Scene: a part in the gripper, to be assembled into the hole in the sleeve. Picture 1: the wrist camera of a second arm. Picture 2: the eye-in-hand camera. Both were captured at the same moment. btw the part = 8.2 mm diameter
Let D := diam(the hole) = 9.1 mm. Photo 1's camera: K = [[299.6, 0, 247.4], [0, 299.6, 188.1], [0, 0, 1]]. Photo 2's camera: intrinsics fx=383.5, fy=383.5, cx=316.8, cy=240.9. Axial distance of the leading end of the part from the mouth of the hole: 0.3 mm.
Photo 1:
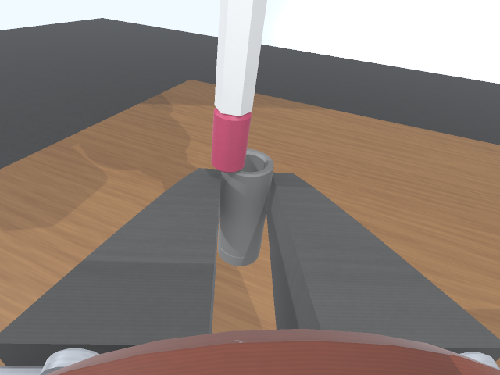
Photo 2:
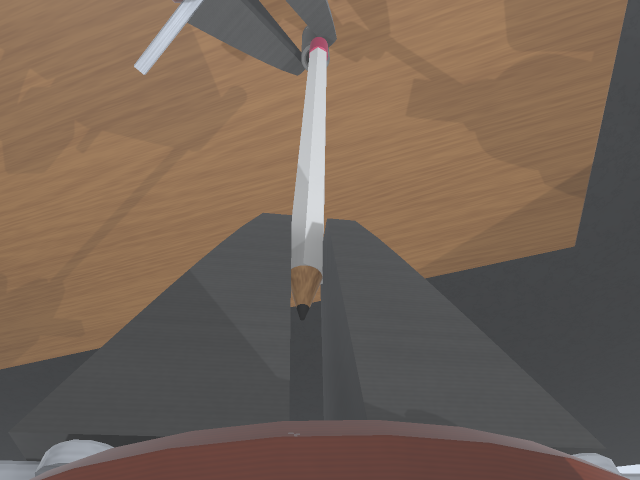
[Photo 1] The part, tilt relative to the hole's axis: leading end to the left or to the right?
left

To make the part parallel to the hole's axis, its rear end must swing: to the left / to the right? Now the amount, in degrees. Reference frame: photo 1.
left, 2°

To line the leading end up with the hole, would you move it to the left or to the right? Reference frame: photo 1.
right

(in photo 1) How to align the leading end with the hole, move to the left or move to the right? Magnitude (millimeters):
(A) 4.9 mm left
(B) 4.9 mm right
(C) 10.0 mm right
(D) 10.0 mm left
B

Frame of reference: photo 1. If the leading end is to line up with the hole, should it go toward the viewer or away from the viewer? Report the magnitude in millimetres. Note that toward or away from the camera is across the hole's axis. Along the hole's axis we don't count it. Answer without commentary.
away, 3.6 mm

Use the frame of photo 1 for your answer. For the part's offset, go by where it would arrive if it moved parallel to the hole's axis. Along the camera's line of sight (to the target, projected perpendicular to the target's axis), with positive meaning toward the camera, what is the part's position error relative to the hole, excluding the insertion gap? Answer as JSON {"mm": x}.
{"mm": 3.6}
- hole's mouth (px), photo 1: (248,160)
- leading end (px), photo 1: (227,165)
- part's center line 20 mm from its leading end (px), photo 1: (235,83)
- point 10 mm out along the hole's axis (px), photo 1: (251,124)
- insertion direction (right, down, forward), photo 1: [-0.09, 0.80, 0.59]
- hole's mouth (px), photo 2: (315,59)
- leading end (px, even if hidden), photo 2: (319,45)
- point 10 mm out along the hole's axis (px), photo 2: (315,67)
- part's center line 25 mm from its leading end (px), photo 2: (317,66)
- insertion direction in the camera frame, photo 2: [-0.02, -0.70, 0.72]
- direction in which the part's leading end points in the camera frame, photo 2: [0.02, -0.70, 0.72]
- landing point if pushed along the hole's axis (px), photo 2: (319,45)
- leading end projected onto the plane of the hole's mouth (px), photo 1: (227,166)
